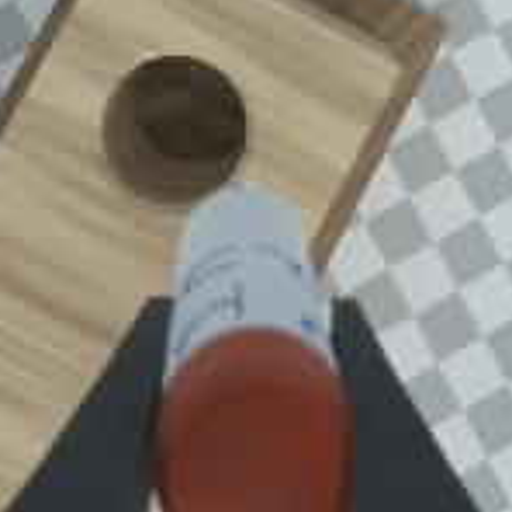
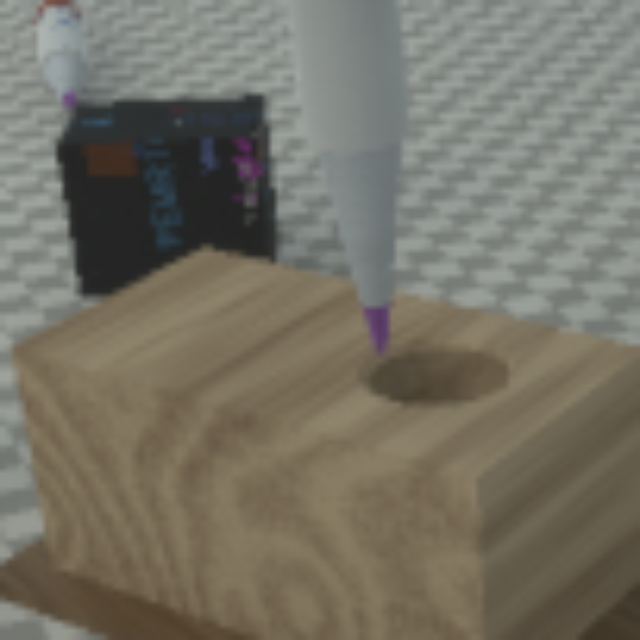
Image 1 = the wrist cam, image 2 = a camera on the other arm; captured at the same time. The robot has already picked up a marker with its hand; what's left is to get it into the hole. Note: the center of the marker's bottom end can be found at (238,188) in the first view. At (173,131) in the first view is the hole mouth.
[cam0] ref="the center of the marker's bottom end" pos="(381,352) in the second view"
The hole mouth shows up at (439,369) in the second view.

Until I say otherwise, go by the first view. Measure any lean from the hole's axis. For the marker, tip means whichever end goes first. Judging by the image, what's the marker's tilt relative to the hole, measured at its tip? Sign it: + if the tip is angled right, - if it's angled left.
-4°
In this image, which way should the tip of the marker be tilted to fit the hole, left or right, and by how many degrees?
Right, 4 degrees
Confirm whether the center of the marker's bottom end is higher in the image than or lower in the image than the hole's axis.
lower
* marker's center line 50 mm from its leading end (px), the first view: (244,293)
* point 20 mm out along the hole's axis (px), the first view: (156,154)
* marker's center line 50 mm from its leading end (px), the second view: (343,5)
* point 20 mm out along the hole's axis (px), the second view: (431,242)
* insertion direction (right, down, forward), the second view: [0.04, 0.84, 0.54]
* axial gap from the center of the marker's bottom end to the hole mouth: 7.3 mm
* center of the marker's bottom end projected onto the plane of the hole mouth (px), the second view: (385,399)
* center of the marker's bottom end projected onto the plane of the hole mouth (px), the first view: (241,178)
